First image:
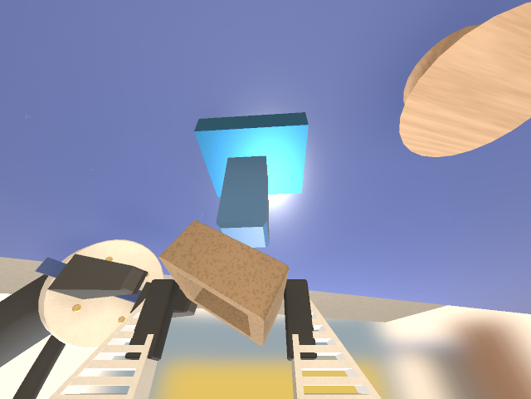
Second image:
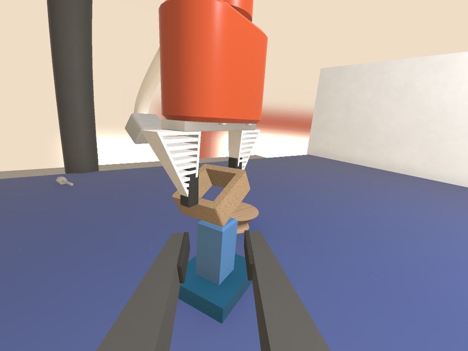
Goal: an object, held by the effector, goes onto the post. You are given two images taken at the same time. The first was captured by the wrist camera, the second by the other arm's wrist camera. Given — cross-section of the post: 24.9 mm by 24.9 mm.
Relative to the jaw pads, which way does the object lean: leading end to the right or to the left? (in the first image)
Right
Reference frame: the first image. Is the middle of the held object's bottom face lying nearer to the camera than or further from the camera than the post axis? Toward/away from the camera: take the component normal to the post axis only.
Nearer
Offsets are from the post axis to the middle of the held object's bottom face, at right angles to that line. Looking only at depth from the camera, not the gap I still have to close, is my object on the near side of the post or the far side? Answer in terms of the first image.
It's on the near side.
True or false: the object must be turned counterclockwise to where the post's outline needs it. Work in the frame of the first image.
True
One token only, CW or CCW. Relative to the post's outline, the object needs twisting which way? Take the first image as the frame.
CCW
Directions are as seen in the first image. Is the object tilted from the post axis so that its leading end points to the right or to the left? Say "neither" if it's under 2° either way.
Right
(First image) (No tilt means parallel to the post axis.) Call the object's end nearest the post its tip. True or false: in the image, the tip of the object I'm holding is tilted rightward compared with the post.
True
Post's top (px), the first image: (244, 238)
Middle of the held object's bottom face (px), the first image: (241, 266)
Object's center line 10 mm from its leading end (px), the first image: (228, 285)
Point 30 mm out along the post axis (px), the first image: (240, 299)
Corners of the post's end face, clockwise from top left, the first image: (220, 228), (262, 226), (265, 247), (228, 248)
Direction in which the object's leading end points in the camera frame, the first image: [0.47, -0.63, 0.62]
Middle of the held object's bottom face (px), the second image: (216, 200)
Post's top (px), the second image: (218, 219)
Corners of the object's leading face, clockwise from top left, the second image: (211, 180), (251, 188), (223, 227), (180, 213)
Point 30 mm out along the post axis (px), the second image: (220, 186)
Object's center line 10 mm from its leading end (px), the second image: (212, 191)
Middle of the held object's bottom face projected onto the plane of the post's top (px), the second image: (215, 218)
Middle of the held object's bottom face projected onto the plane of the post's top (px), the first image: (243, 235)
